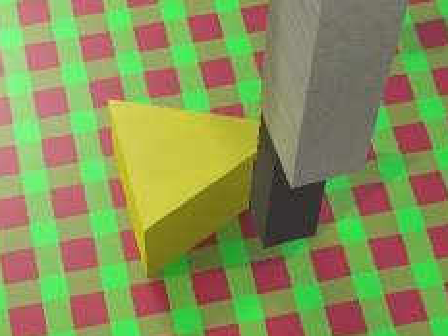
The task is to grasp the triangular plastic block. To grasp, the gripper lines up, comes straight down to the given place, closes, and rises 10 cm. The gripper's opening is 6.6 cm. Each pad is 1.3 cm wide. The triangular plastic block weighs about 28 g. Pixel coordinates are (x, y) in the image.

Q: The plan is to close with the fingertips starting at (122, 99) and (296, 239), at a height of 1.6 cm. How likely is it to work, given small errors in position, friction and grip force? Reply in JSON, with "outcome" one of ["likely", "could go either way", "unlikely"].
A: {"outcome": "likely"}
